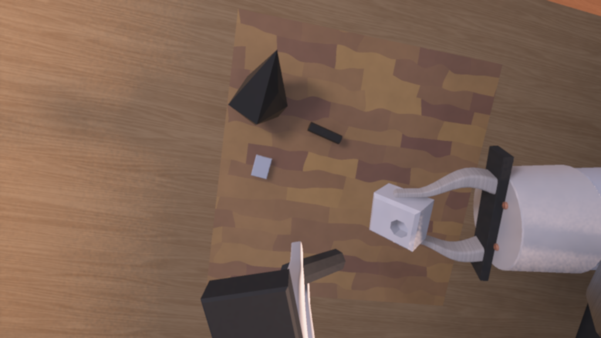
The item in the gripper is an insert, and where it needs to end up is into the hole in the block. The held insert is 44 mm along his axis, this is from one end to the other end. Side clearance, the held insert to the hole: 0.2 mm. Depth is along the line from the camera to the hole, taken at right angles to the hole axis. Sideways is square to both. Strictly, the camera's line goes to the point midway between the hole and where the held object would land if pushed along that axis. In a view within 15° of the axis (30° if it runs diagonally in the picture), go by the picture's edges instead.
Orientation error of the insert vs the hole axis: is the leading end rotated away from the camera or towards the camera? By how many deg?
Away, 20°
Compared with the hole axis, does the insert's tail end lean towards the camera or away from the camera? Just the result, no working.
Towards
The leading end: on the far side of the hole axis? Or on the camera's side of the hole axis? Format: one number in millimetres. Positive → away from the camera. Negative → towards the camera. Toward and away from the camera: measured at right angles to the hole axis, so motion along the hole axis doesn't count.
8
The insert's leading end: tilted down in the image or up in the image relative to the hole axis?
Down
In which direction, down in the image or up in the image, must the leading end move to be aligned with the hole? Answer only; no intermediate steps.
Down
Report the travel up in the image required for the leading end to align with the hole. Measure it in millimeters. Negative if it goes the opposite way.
-10
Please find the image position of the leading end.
[336, 259]
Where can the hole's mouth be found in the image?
[398, 228]
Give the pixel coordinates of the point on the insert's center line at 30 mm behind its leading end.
[306, 270]
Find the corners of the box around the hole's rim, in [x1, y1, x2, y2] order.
[390, 220, 407, 237]
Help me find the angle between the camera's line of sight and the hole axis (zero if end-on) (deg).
40°
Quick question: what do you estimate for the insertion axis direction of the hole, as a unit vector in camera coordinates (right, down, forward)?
[0.72, -0.29, 0.63]
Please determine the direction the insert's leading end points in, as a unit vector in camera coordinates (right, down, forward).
[0.64, 0.06, 0.77]
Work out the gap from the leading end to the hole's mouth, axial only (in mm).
56 mm
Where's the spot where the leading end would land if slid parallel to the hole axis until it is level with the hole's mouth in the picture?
[383, 223]
